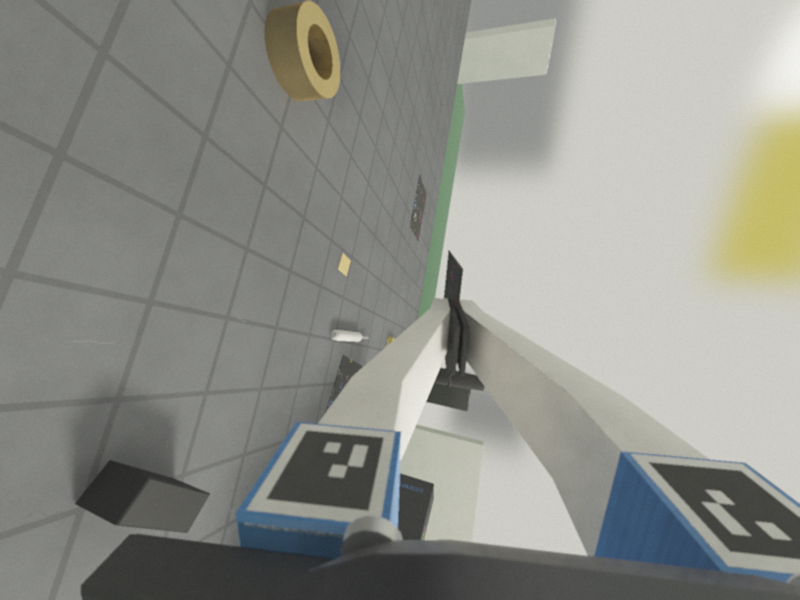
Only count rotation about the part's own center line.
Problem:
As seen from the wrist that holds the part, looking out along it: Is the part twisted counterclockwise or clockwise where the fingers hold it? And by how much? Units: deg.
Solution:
2° clockwise

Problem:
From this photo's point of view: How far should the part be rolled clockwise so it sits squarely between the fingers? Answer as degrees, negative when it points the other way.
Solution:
-2
